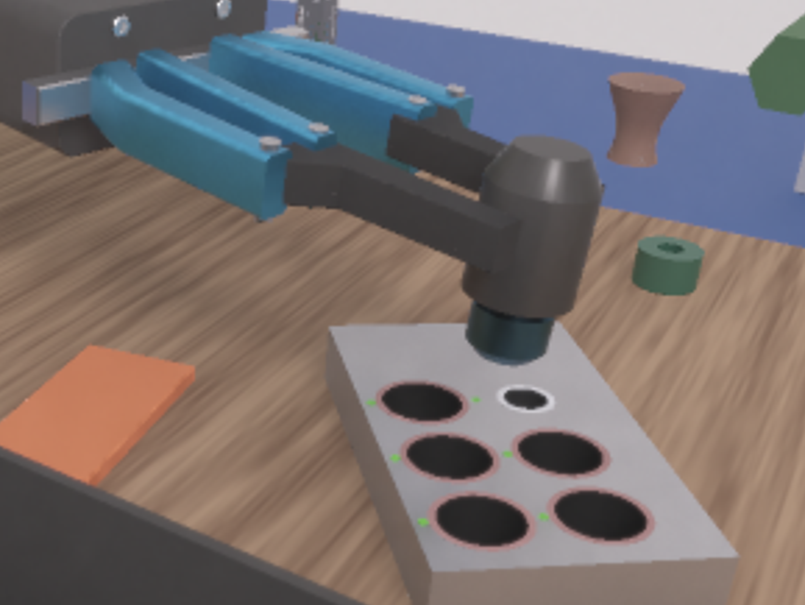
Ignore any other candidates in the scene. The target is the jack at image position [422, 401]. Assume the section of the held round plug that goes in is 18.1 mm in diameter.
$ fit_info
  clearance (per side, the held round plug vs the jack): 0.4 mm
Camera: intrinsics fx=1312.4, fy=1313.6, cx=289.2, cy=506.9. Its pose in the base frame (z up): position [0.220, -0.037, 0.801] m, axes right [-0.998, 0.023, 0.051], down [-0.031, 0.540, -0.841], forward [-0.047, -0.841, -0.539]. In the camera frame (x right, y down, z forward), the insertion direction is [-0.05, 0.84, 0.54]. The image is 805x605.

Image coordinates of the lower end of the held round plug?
[503, 352]
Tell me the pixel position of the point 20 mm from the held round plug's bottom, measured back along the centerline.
[523, 266]
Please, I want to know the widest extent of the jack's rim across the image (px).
80
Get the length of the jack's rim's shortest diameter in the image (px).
37
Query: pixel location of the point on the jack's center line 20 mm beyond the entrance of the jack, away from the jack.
[431, 323]
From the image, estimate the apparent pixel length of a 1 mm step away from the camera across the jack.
2.0
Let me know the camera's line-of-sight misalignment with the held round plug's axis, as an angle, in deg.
66
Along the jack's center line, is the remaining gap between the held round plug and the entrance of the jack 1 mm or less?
No
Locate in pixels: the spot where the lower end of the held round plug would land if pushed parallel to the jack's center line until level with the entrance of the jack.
[491, 432]
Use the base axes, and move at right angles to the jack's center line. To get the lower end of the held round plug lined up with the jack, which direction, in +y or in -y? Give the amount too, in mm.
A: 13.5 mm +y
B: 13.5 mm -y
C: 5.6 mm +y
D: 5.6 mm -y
B
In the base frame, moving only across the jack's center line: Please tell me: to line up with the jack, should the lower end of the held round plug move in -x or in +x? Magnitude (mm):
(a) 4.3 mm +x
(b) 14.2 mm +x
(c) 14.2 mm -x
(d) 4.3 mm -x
b
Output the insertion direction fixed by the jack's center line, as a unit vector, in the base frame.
[0.00, 0.00, -1.00]
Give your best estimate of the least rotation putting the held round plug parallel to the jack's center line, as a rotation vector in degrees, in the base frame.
[0, 4, 0]
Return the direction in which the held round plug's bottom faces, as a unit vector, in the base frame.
[0.08, 0.00, -1.00]
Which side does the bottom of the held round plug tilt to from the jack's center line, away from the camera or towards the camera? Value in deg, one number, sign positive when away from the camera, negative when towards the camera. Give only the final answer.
-1
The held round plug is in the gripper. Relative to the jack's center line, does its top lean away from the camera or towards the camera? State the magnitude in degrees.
1° away
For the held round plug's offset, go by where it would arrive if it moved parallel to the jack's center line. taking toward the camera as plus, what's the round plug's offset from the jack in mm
+10.5 mm
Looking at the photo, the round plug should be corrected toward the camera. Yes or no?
No
